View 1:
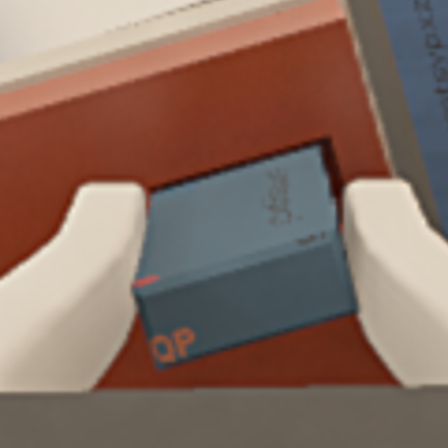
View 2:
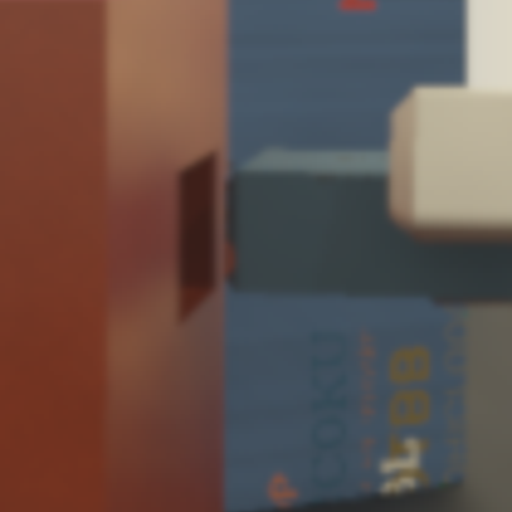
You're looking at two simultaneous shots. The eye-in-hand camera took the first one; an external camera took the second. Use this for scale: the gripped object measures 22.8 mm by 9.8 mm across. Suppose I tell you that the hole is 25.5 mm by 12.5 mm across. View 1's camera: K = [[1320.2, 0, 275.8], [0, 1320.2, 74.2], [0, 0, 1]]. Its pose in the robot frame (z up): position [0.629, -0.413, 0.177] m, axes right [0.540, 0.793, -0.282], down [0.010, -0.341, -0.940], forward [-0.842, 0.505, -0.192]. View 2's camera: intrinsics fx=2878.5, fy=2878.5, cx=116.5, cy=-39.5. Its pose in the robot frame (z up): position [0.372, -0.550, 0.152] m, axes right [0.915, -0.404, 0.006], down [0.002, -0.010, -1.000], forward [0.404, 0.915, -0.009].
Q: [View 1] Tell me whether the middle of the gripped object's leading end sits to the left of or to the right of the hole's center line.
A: Left
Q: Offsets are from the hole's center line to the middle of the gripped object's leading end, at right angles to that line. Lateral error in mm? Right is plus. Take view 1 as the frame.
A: -1.0 mm
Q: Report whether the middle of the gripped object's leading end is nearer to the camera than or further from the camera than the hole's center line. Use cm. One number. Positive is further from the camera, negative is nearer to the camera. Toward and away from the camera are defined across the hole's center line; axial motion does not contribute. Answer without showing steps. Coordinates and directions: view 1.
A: -0.12
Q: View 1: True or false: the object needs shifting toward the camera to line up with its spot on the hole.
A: False
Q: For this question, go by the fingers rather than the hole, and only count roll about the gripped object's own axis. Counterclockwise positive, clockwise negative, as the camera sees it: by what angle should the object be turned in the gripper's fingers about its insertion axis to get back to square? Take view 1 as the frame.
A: -16°
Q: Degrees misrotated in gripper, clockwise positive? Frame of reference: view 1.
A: -16°
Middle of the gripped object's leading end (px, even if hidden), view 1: (245, 202)
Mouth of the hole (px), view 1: (252, 203)
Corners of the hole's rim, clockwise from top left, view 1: (148, 187), (330, 134), (355, 220), (176, 272)
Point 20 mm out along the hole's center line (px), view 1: (254, 251)
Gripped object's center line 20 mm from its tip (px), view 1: (245, 252)
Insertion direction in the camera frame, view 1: [-0.03, -0.19, 0.98]
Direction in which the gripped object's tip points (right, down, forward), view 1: [-0.03, -0.20, 0.98]
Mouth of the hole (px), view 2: (198, 233)
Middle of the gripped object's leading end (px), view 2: (240, 217)
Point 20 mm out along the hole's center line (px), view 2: (437, 238)
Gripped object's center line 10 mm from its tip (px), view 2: (359, 220)
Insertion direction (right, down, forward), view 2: [-0.99, -0.01, 0.15]
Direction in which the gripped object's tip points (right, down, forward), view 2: [-0.99, -0.01, 0.16]
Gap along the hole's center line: 0.36 cm
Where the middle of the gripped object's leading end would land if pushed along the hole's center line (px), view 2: (197, 216)
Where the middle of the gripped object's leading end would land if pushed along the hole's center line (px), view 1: (245, 195)
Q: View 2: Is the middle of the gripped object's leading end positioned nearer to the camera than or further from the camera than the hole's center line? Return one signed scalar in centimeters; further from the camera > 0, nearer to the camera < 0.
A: -0.08
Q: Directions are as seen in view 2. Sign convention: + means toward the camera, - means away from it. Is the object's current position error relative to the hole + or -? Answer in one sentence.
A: The error is +.
